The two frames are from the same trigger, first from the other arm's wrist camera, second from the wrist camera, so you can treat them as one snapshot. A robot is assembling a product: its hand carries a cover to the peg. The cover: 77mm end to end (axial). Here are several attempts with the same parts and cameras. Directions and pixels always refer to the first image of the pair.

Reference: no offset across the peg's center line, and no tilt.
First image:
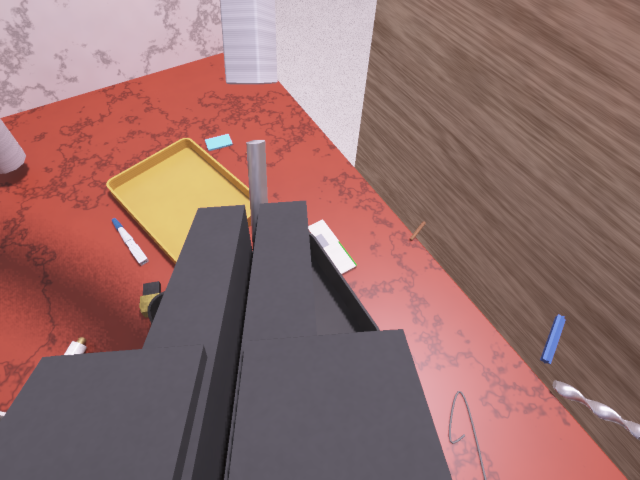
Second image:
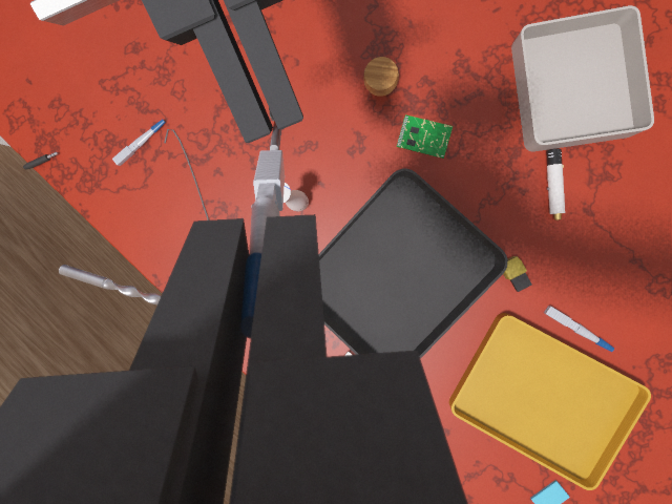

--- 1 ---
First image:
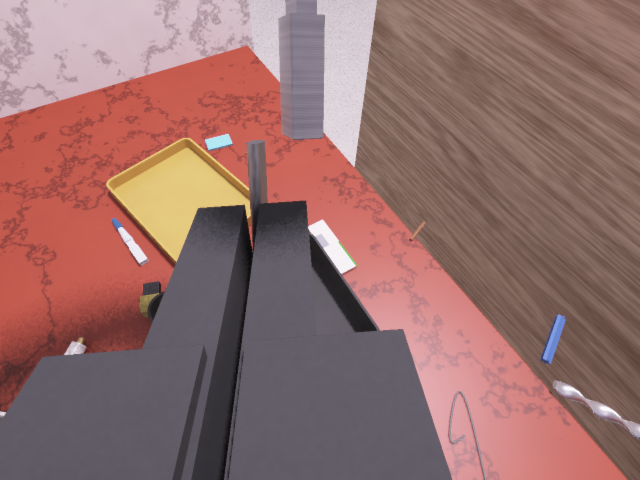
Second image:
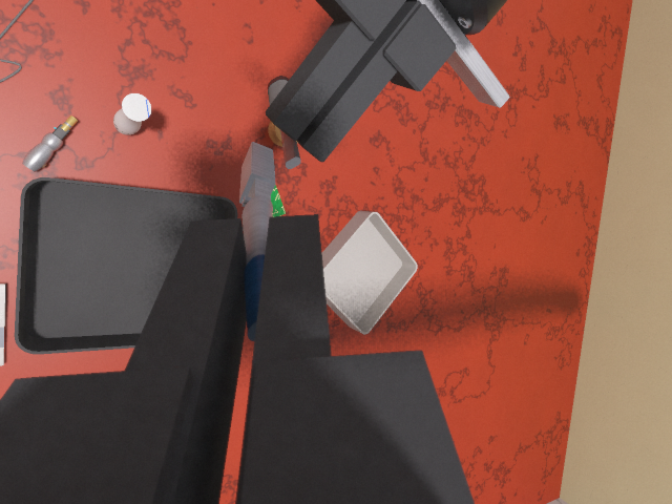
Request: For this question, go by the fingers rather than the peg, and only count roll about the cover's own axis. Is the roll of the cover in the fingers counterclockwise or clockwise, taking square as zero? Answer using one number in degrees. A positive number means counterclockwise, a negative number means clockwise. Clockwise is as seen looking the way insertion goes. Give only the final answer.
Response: -28
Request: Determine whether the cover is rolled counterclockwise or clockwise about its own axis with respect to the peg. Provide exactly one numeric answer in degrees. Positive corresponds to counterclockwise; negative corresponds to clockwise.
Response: 36
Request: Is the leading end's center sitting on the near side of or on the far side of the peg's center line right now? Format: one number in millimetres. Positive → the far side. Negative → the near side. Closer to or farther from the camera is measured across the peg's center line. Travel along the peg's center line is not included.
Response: 5.8
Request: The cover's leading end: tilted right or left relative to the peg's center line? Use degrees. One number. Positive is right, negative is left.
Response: 0
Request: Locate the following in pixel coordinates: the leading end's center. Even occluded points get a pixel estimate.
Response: [301, 136]
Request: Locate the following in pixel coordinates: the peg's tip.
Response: [255, 141]

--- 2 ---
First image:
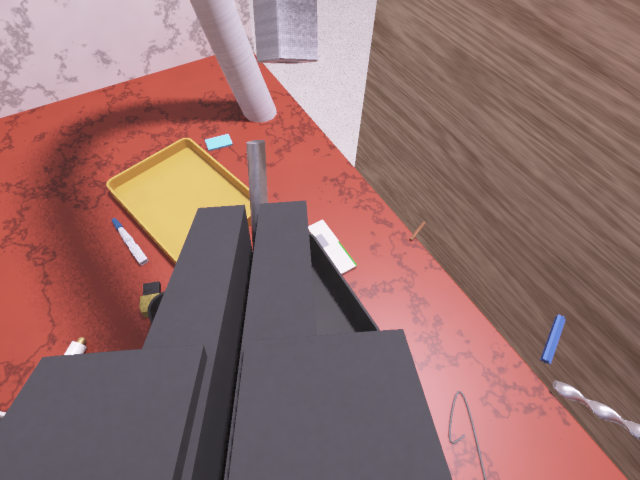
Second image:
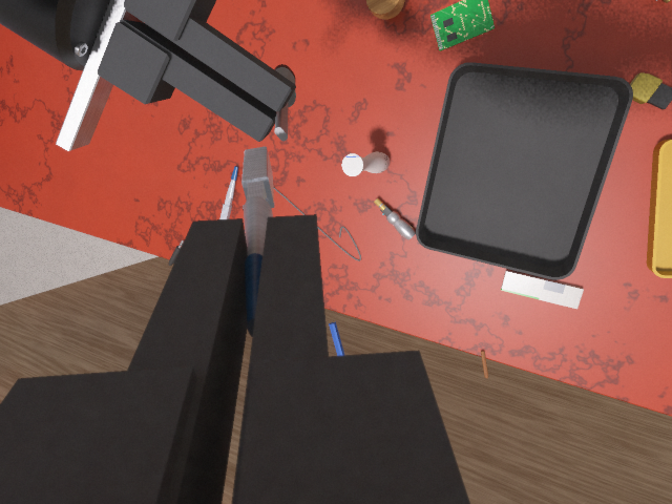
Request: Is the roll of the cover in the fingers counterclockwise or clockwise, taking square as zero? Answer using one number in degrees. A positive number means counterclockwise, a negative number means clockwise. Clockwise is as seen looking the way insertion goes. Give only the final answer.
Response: 6
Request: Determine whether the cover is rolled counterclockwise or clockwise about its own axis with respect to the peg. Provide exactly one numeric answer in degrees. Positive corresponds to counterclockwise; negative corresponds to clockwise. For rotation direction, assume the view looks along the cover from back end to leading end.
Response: -30
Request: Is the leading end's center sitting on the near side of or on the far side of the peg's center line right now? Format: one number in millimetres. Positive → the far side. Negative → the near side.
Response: -4.2
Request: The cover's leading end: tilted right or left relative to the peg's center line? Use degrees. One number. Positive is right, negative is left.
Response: 2
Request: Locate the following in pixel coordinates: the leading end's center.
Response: [288, 62]
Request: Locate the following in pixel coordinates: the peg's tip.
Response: [255, 141]

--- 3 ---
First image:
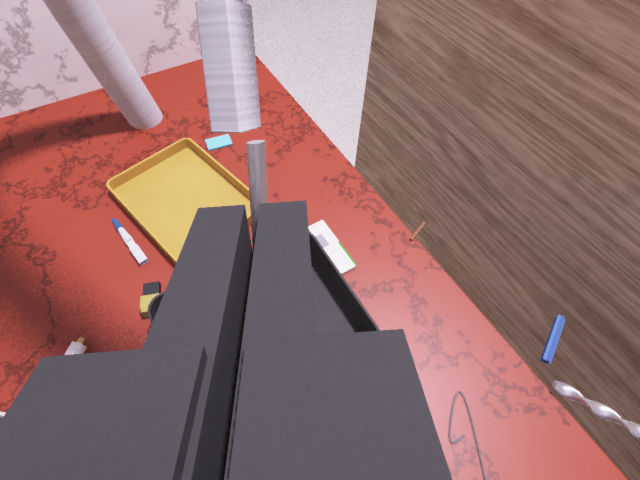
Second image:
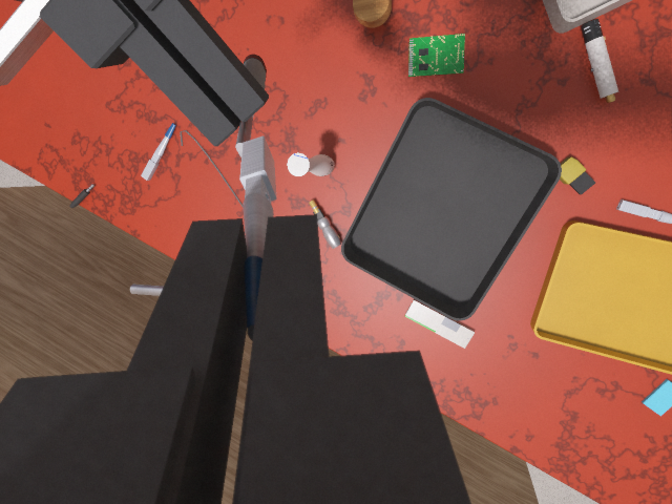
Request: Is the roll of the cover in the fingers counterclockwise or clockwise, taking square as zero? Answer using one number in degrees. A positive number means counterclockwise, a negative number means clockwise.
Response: 14
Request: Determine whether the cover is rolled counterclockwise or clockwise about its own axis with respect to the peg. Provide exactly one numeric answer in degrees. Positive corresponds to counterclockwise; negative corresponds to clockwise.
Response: -3
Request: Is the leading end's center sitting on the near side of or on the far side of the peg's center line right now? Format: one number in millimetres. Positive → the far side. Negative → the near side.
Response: 3.9
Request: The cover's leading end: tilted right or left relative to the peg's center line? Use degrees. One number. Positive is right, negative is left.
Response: 2
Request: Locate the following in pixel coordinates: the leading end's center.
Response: [237, 130]
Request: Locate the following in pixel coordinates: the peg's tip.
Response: [255, 141]
